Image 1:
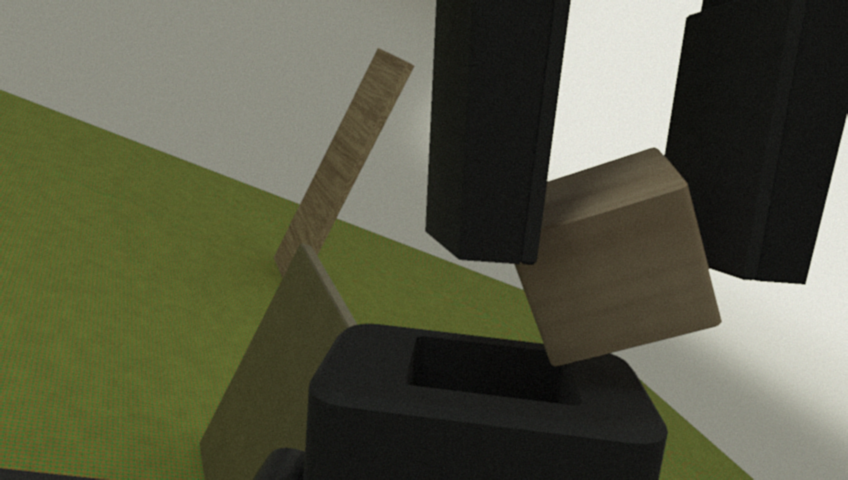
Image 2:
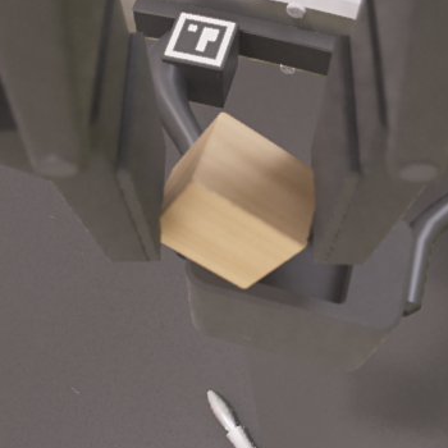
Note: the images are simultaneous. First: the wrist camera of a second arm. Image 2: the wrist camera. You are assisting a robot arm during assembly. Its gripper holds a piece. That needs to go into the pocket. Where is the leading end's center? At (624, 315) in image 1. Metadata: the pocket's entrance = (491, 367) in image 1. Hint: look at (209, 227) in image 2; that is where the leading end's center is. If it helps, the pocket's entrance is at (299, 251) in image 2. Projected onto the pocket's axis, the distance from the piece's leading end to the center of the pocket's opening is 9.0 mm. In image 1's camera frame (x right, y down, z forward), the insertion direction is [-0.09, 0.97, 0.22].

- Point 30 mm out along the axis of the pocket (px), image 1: (517, 160)
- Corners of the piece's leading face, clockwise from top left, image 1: (544, 306), (688, 266), (724, 326), (551, 369)
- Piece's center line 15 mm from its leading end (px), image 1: (596, 225)
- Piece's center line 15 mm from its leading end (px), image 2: (247, 191)

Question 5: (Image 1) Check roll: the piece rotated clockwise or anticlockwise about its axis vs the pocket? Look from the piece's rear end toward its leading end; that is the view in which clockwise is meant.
Clockwise

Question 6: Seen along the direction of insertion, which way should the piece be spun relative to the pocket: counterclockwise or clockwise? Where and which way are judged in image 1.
It should be spun counterclockwise.

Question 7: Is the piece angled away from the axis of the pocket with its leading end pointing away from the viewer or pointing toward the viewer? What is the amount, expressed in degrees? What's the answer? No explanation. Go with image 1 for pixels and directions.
15 degrees away

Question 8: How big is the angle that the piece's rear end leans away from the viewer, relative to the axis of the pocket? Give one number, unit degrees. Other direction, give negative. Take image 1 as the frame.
-15
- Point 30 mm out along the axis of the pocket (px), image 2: (319, 181)

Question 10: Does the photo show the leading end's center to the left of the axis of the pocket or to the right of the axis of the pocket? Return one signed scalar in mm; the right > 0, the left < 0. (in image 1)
18

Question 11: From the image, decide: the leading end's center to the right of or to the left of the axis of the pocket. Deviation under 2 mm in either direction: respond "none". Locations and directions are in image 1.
Right

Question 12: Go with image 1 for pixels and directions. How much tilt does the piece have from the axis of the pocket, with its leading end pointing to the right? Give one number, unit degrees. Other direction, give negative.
24

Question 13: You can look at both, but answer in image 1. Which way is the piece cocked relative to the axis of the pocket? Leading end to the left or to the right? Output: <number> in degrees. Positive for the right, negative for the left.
24
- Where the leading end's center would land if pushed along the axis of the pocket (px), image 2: (209, 245)

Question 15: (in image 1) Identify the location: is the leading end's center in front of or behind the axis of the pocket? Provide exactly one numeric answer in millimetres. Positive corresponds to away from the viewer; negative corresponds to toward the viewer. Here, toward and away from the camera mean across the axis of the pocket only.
7

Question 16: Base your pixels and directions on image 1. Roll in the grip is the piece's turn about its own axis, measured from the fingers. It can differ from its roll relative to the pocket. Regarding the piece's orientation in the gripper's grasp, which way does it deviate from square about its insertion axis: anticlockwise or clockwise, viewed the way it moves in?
Clockwise

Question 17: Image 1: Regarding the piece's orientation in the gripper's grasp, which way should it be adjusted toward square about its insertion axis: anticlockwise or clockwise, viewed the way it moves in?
Anticlockwise
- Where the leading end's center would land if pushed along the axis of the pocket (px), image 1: (614, 372)

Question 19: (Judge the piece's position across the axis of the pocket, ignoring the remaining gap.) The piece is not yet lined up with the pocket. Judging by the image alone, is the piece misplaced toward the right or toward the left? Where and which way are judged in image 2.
Toward the left

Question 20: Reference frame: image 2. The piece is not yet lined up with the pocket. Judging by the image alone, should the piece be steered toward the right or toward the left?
Toward the right
